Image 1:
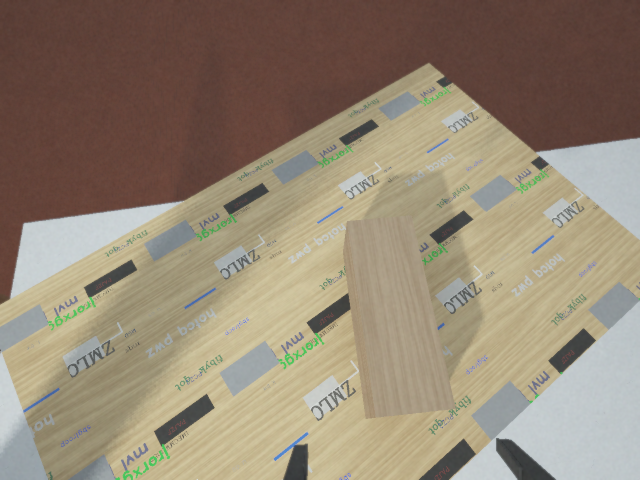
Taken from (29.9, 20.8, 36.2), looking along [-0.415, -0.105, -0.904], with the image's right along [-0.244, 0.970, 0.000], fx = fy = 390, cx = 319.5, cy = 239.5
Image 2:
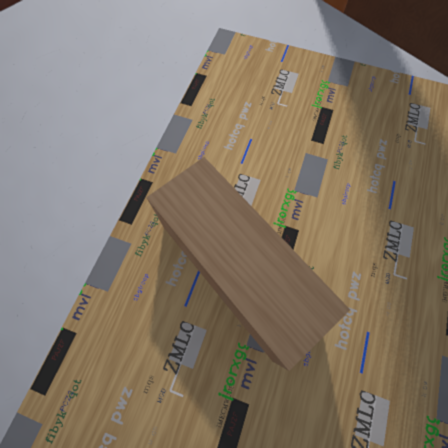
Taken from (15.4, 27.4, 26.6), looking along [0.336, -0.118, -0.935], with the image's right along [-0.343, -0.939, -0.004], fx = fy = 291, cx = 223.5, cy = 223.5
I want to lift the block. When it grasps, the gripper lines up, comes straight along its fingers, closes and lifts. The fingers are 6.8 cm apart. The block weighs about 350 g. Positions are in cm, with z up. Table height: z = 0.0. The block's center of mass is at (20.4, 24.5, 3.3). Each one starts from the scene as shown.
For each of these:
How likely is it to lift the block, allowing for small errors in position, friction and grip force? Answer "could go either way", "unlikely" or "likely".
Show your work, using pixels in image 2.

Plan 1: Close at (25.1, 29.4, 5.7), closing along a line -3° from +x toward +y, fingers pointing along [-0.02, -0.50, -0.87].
Open fingertips: (149, 181) and (169, 259)
Their height above the table: 5.7 cm
Way in: clear.
The fingers overlap it by 0.9 cm from their tips.
They meet a corner or a slope.
That's too steep for friction to hold.
Answer: unlikely

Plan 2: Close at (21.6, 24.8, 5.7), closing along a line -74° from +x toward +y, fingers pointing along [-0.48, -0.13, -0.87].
Open fingertips: (192, 264) and (265, 214)
Their height above the table: 5.7 cm
Way in: clear.
The fingers overlap it by 1.2 cm from their tips.
Width at the pads: 5.6 cm
Once gripped, the pads press on it head-on.
Weight: about 350 g
Center of mass: (238, 260)
The pads can hold that.
Answer: likely

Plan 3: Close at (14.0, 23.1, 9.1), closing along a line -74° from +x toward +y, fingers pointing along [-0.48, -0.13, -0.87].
Open fingertips: (259, 370) and (350, 295)
Their height above the table: 9.1 cm
Way in: clear.
Between the pads: nothing. They close 2.7 cm short of it.
Answer: unlikely

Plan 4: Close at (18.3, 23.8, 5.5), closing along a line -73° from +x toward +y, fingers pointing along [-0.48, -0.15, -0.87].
Open fingertips: (220, 306) and (293, 249)
Their height above the table: 5.5 cm
Way in: clear.
The fingers overlap it by 1.5 cm from their tips.
Width at the pads: 5.6 cm
Once gripped, the pads press on it head-on.
Weight: about 350 g
Center of mass: (238, 260)
The pads can hold that.
Answer: likely

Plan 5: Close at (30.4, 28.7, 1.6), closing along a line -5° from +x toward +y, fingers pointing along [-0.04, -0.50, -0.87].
Open fingertips: (153, 155) and (166, 215)
Their height above the table: 1.6 cm
Way in: a finger hits the block at (156, 214).
Answer: unlikely

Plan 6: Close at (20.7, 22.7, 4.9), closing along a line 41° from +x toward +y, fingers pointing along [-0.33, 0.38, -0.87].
Open fingertips: (221, 223) and (300, 264)
Their height above the table: 4.9 cm
Way in: a finger hits the block at (228, 202).
Answer: unlikely

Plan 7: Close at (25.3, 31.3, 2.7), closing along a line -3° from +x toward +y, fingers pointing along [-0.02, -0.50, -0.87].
Open fingertips: (135, 202) and (152, 274)
Their height above the table: 2.7 cm
Way in: clear.
Between the pads: nothing. They close 1.6 cm to the side of it.
Answer: unlikely

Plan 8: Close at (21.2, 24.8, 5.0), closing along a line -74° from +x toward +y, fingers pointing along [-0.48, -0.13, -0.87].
Open fingertips: (194, 273) and (265, 223)
Their height above the table: 5.0 cm
Way in: clear.
The fingers overlap it by 2.1 cm from their tips.
Width at the pads: 5.6 cm
Once gripped, the pads press on it about 5° from head-on.
Weight: about 350 g
Center of mass: (238, 260)
The pads can hold that.
Answer: likely
